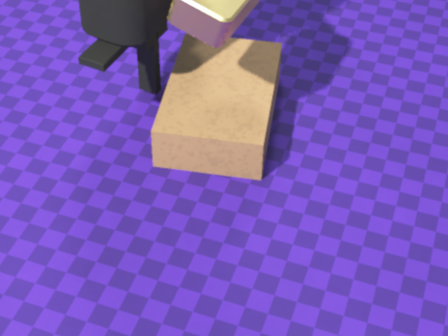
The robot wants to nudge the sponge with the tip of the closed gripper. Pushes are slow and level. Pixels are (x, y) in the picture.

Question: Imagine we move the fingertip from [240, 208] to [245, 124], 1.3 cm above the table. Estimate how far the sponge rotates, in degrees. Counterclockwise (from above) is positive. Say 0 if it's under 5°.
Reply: 10

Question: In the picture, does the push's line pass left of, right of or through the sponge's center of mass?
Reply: Right of it

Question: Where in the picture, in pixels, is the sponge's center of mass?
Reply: [220, 101]

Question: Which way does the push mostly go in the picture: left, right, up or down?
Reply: up
